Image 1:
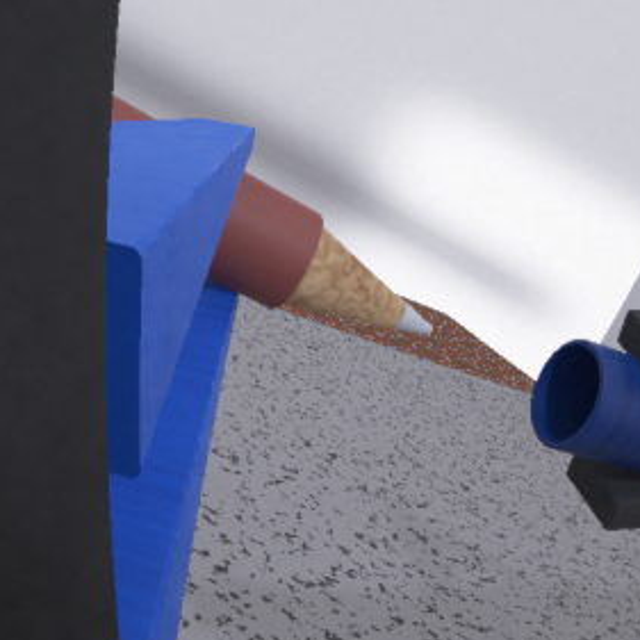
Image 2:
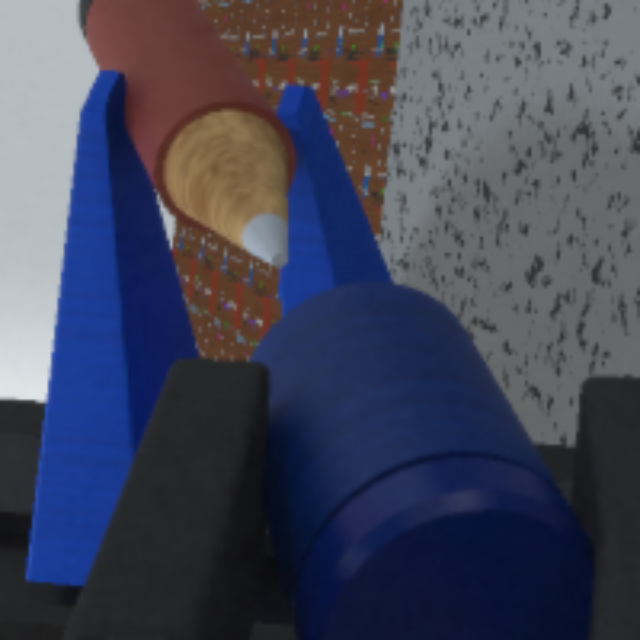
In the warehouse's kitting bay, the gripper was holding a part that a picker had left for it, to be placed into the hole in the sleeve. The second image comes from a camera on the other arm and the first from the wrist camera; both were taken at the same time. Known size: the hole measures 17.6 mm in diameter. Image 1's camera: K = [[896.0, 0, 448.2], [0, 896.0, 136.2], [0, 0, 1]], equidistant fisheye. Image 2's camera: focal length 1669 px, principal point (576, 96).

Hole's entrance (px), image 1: (565, 392)
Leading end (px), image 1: (429, 331)
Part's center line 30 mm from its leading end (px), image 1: (262, 244)
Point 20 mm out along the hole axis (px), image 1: (471, 362)
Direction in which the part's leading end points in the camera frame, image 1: [0.79, 0.49, 0.37]
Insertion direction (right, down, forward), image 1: [0.83, 0.39, 0.41]
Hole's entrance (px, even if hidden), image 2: (361, 392)
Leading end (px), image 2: (279, 260)
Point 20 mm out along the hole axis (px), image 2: (322, 298)
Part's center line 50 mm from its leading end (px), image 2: (182, 93)
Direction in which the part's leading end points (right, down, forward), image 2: [0.39, 0.33, -0.86]
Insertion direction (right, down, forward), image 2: [0.30, 0.28, -0.91]
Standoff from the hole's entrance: 29.4 mm
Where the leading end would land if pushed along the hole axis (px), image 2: (329, 392)
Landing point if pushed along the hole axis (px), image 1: (572, 379)

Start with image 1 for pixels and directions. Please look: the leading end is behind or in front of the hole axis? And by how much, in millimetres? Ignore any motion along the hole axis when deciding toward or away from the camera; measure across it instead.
In front, 0.8 mm

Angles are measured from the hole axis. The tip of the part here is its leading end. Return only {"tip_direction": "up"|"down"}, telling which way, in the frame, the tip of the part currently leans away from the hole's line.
{"tip_direction": "down"}

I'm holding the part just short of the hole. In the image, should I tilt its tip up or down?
Up

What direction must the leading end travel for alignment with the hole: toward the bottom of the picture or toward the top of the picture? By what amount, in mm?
Down, 2.5 mm
